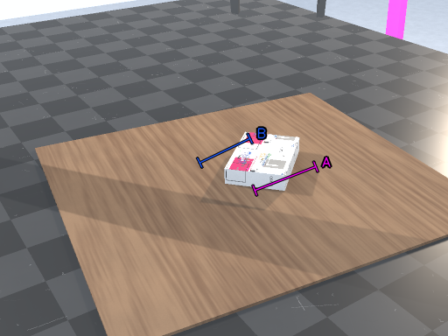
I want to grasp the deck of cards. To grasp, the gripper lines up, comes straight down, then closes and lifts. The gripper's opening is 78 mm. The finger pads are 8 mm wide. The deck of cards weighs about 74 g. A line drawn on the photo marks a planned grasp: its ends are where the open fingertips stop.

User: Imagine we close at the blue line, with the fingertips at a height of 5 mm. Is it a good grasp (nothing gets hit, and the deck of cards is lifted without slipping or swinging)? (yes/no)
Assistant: no
